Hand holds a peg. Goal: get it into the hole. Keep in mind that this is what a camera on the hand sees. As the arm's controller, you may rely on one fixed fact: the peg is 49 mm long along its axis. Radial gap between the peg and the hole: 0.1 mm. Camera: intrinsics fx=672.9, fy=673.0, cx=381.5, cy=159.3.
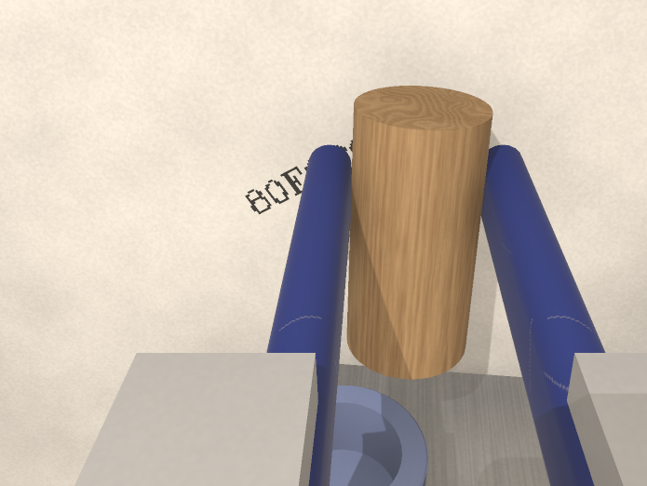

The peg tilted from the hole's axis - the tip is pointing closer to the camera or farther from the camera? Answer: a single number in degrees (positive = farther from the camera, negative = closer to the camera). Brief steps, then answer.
If it were straight, the peg would be seen about 47° from end-on
It's seen about 52° from end-on
Its tail end leans 52 - 47 = 5° farther from the camera, so its tip points closer to the camera
=> -5

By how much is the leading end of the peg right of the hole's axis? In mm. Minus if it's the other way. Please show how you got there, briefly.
Tip at [406, 338], hole at [341, 450]
Gap along the axis ≈ 18.7 mm
Pushed straight in, it lands at [400, 403]
Its miss has a component of 56.8 px right
Scale that way ≈ 4.82 px/mm
Offset = 56.8 / 4.82 = 11.8 mm
=> 11.8

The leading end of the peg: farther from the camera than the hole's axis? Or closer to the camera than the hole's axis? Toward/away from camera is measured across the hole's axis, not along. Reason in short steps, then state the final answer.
Tip at [406, 338], hole at [341, 450]
Gap along the axis ≈ 18.7 mm
Pushed straight in, it lands at [400, 403]
Its miss has a component of 50.2 px farther from the camera
Scale that way ≈ 3.96 px/mm
Offset = 50.2 / 3.96 = 12.7 mm
=> farther

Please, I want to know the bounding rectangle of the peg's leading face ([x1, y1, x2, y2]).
[347, 303, 465, 379]

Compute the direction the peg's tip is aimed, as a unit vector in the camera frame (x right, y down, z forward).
[-0.05, 0.92, 0.39]

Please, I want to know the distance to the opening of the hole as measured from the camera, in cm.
14.6 cm

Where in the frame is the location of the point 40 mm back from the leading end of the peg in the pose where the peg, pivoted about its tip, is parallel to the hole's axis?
[420, 164]
